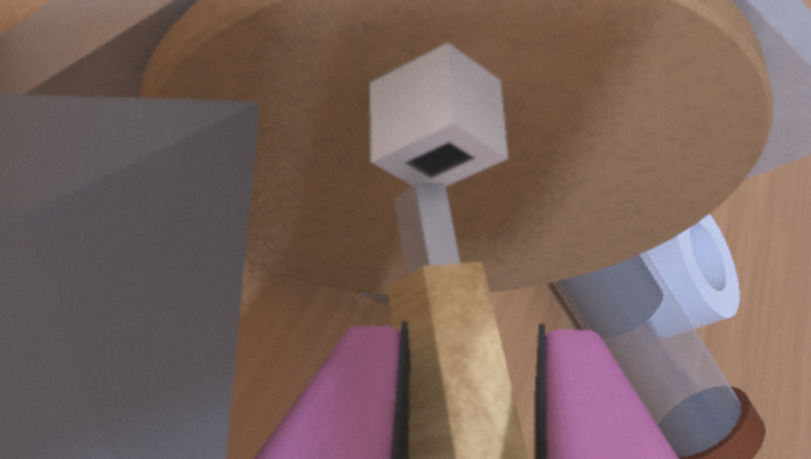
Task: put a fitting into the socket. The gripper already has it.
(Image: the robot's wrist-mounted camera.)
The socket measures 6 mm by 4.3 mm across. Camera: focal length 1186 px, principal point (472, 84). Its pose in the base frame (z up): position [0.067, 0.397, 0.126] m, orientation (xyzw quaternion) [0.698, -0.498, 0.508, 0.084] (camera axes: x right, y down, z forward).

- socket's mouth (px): (439, 160)
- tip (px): (418, 190)
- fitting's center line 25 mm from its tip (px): (458, 408)
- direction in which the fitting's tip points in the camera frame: [-0.19, -0.92, 0.34]
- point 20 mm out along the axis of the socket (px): (449, 324)
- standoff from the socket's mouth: 1 mm
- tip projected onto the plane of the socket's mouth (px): (418, 180)
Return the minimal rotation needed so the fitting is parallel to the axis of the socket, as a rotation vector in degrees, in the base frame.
[0, 3, -16]
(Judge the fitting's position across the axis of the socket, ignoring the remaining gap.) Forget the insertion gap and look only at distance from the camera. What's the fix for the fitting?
Move it toward the camera.
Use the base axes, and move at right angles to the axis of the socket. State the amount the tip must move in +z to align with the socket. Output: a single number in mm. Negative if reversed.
5
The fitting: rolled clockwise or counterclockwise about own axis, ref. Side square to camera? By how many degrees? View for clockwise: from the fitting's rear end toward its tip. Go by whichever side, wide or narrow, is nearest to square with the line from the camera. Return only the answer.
clockwise, 30 degrees
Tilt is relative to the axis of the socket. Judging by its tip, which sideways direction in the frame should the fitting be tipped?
Right
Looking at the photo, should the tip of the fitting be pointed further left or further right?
It should be pointed further right.
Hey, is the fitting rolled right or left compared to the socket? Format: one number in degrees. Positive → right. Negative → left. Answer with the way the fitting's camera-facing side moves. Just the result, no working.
-25
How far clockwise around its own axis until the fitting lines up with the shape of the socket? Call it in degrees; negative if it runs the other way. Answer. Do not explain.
25
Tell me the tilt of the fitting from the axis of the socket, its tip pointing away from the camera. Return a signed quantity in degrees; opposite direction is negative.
-15
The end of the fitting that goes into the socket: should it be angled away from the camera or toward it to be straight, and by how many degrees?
Away from the camera, 15°
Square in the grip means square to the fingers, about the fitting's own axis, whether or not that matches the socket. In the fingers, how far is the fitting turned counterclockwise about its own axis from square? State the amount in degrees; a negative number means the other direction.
-31
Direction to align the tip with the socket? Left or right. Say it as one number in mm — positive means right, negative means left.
3
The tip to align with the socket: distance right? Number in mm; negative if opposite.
3
